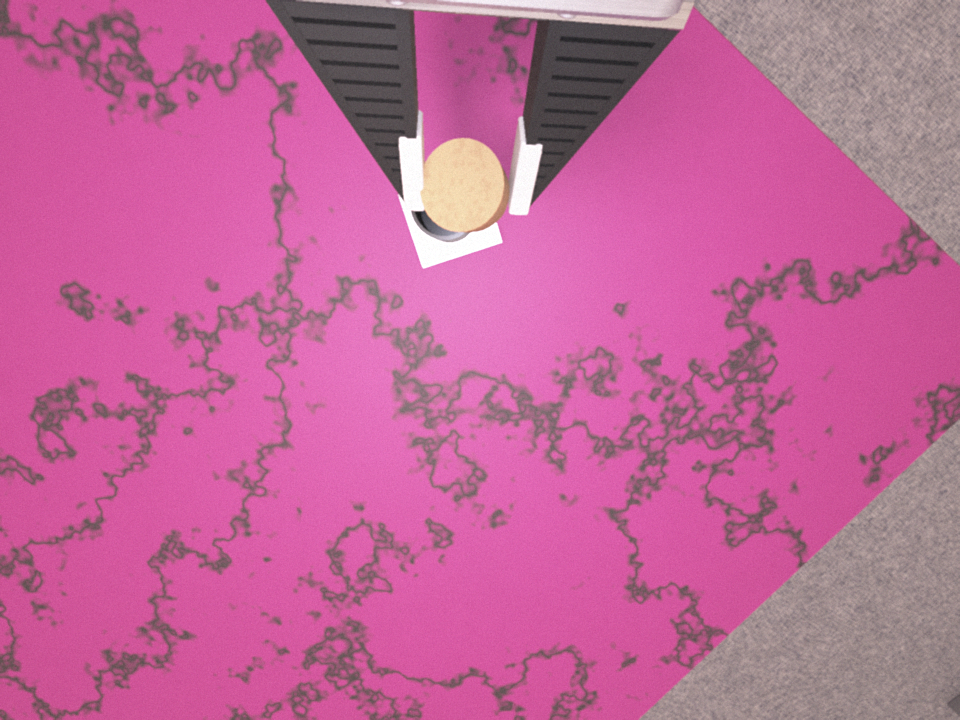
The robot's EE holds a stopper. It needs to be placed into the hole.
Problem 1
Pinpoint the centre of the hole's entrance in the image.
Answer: x=443, y=204
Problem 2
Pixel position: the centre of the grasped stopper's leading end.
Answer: x=481, y=199
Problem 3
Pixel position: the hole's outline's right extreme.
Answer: x=473, y=204
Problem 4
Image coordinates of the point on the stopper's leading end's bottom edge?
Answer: x=481, y=227
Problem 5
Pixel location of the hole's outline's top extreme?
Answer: x=443, y=172
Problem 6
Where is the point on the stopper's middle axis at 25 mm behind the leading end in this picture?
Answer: x=462, y=186
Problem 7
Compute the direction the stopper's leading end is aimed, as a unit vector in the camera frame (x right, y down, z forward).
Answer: [0.25, -0.19, 0.95]
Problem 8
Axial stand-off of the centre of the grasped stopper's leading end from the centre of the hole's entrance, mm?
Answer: Hard to tell when looking along the axis: probably 22 to 43 mm. A side view would help.
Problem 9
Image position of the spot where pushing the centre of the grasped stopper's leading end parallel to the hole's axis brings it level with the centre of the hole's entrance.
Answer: x=481, y=208
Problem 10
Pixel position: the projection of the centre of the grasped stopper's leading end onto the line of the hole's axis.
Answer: x=437, y=194
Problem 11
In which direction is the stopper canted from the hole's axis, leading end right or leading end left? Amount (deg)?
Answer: right, 15°
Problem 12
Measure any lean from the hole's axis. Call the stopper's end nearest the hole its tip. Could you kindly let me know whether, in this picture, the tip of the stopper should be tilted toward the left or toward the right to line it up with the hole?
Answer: The tip should be tilted toward the left.
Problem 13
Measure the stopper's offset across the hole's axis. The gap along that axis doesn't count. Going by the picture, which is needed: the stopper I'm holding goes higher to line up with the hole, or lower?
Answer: higher
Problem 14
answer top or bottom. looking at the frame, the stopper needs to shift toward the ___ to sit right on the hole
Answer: top
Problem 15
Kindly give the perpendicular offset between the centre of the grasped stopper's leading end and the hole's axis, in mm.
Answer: 16.3 mm
